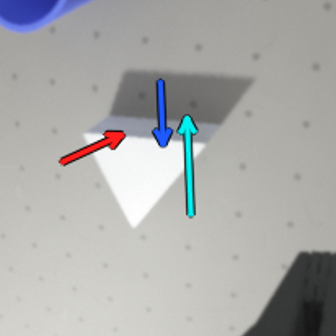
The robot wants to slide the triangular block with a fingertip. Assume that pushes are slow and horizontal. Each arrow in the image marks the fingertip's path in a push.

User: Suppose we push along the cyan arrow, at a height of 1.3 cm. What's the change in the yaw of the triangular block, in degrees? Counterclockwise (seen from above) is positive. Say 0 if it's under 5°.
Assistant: 32
